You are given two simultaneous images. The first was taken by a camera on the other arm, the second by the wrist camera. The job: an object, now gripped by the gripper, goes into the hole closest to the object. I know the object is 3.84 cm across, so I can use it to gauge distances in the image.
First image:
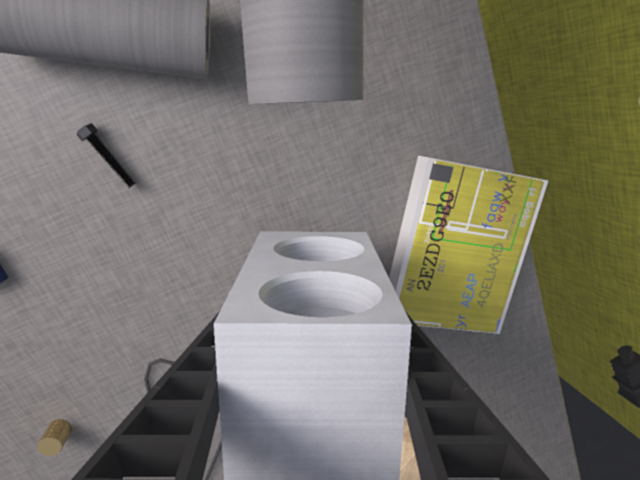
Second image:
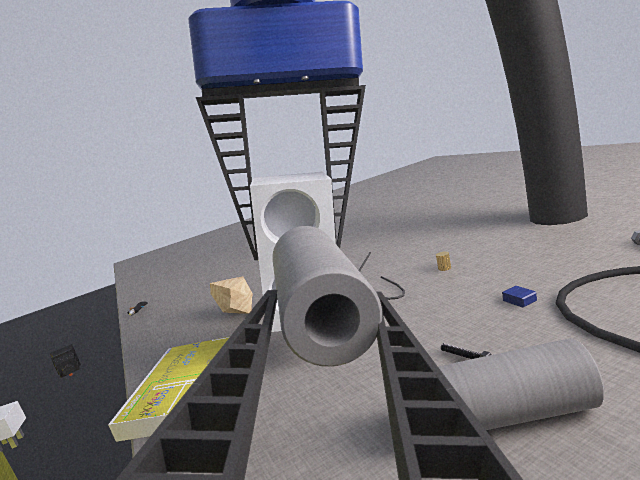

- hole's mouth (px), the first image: (320, 291)
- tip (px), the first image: (306, 102)
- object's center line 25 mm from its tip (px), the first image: (302, 18)
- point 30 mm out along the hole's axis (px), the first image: (321, 206)
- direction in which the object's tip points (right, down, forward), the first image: [0.03, 0.95, 0.32]
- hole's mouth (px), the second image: (290, 218)
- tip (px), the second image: (304, 257)
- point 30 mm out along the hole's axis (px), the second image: (292, 227)
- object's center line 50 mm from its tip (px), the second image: (315, 281)
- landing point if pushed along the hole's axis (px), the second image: (299, 233)
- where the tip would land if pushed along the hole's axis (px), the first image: (305, 279)

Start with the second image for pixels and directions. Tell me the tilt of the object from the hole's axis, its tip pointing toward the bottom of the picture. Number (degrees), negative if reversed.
3

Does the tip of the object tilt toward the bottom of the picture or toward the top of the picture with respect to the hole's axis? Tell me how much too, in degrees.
down, 3°

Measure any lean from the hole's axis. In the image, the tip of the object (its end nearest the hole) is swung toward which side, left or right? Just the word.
left

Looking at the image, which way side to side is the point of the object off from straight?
Left

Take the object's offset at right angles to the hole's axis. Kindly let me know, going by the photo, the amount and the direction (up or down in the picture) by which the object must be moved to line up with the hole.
Up, 11.5 mm

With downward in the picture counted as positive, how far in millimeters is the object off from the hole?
+11.5 mm

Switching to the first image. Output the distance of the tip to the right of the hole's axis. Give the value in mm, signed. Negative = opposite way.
-5.3

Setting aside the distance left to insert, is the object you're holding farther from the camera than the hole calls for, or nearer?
Farther

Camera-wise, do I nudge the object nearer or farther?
nearer
